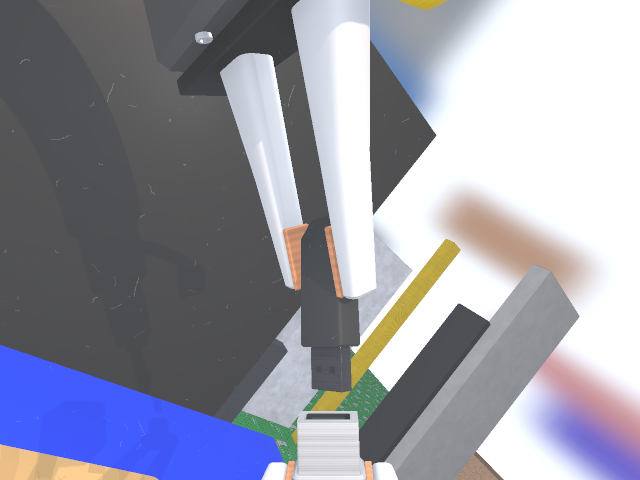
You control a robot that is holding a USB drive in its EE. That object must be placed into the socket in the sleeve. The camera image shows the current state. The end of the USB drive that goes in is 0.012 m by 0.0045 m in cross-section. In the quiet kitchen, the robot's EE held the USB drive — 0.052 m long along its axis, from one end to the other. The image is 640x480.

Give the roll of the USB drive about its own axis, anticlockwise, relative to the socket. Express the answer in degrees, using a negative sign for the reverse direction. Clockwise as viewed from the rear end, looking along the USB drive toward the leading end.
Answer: -40
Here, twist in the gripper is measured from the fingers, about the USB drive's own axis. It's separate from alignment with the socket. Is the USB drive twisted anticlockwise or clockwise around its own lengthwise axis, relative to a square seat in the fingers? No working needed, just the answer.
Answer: anticlockwise
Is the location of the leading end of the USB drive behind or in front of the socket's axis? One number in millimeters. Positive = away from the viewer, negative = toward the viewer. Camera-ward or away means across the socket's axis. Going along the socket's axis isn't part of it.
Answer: +1.2
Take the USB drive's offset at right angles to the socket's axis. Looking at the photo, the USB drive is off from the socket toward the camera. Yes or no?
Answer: No
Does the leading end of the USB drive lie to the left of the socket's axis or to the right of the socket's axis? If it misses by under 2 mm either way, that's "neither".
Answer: neither
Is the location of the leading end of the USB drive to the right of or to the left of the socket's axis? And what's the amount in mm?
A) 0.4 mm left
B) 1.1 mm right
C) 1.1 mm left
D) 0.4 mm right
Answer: B
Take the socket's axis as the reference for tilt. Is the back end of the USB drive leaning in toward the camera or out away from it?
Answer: away
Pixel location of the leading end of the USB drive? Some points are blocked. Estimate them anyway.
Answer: [331, 389]
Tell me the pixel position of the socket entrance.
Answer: [328, 416]
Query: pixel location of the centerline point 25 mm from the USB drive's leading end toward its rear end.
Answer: [329, 302]
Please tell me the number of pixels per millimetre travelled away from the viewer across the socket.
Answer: 1.3
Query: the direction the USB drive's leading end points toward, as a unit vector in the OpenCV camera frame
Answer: [0.02, 0.96, -0.26]
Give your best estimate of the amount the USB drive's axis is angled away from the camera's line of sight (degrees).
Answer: 83
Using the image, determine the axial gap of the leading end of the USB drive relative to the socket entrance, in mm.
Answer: 6.9
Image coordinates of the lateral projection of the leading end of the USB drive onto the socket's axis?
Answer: [327, 391]
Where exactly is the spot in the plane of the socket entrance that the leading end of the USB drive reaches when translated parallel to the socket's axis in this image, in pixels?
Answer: [331, 415]
